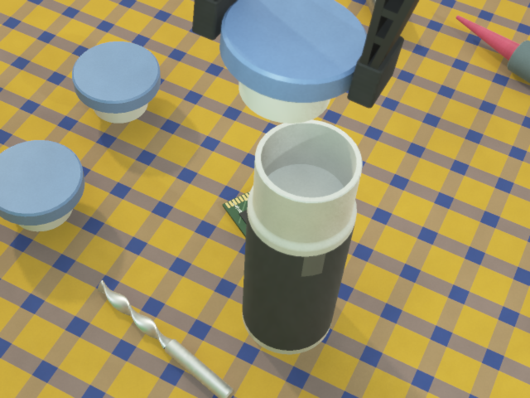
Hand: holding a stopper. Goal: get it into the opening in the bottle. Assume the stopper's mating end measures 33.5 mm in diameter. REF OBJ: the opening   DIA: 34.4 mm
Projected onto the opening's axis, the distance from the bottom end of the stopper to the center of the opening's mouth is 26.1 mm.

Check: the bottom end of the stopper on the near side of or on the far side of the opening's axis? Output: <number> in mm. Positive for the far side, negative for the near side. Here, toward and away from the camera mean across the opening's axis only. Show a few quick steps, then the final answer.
Leading end at (284, 90), opening at (308, 159)
Gap along the axis ≈ 26.1 mm
Pushed straight in, it lands at (279, 141)
Its miss has a component of 14.3 px to the far side
Scale that way ≈ 2.13 px/mm
Offset = 14.3 / 2.13 = 6.7 mm
So: 6.7

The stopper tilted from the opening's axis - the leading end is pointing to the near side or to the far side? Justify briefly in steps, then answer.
If it were straight, the stopper would be seen about 44° from end-on
It's seen about 49° from end-on
Its back end leans 49 - 44 = 5° to the far side, so its leading end points to the near side
So: Near side

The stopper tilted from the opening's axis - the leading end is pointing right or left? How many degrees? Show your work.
Leading end at (284, 90)
20 mm back along its center line: (293, 44)
If it were straight, that would be at (288, 46)
The difference has a component of 4.7 px right
At about 3.15 px/mm, that's 4.7 / 3.15 = 1.5 mm
Its back end leans asin(1.5 / 20) = 4° that way, so its leading end points left
So: Left, 4 degrees
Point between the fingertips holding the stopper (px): (292, 53)
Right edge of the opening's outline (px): (356, 164)
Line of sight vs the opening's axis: 40 degrees
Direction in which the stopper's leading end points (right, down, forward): [-0.12, 0.64, 0.76]
